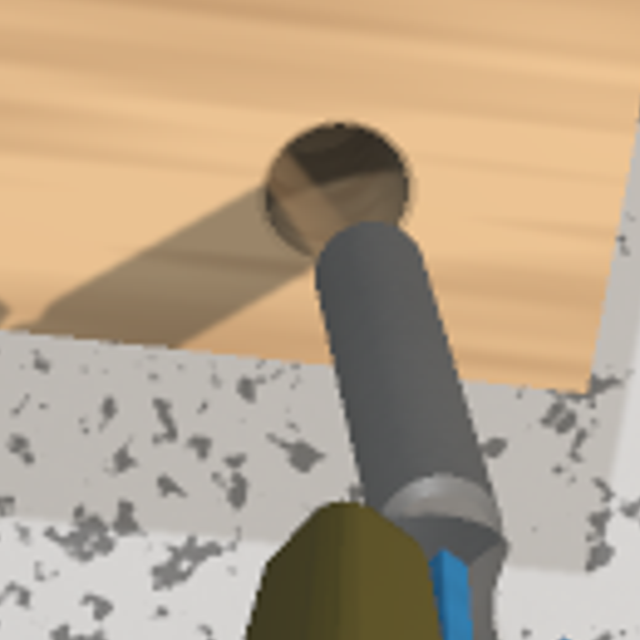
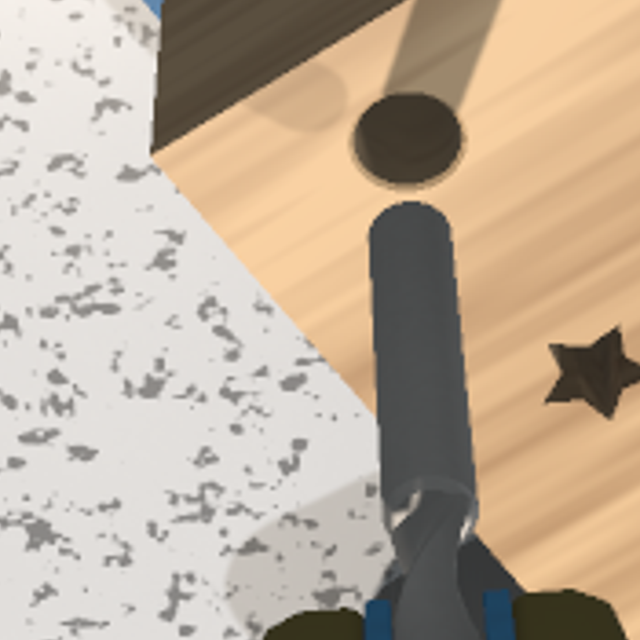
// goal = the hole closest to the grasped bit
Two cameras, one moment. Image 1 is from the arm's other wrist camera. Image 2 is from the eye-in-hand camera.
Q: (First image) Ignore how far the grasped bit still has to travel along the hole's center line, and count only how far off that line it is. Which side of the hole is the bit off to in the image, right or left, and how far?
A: Right, 0.6 mm
